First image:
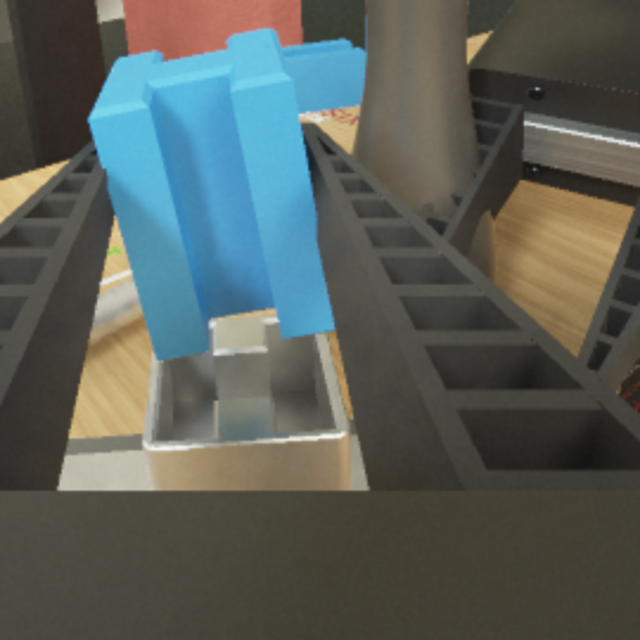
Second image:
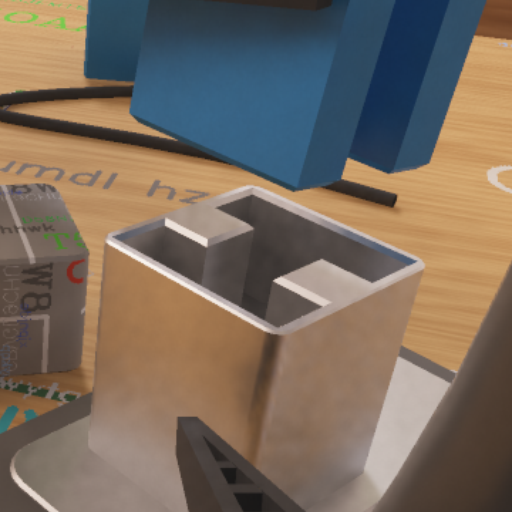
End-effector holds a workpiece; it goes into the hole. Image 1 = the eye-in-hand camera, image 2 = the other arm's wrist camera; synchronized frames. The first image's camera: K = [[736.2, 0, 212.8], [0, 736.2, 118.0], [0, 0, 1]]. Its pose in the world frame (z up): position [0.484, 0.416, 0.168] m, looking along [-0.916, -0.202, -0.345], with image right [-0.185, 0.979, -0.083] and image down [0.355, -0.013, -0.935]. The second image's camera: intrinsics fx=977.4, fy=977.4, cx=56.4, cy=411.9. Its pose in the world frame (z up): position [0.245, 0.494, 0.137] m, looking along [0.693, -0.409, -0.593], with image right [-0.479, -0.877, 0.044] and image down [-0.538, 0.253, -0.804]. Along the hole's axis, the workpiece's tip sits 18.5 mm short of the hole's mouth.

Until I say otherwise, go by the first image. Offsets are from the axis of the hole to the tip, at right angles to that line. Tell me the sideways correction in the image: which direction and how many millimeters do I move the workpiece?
Left, 1.6 mm

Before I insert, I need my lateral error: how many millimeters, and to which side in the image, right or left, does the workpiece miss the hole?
1.6 mm, right

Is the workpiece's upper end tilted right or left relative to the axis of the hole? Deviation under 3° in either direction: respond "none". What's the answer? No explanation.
Left

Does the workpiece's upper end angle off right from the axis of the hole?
No

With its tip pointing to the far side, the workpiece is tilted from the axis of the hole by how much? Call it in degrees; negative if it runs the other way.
0

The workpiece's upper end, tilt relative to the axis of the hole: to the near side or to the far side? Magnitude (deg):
0°

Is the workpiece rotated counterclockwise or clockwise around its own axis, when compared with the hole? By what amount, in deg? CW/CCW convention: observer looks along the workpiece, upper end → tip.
1° clockwise
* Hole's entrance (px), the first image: [241, 371]
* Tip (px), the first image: [243, 297]
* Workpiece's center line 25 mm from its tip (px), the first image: [219, 189]
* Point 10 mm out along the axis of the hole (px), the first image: [238, 332]
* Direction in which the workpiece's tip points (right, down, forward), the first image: [0.20, 0.92, 0.33]
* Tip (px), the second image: [277, 145]
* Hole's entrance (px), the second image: [263, 249]
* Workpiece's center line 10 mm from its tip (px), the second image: [294, 80]
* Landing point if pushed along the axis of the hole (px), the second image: [257, 251]
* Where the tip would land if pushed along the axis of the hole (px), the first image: [249, 371]

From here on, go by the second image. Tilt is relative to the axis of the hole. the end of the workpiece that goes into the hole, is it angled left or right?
left
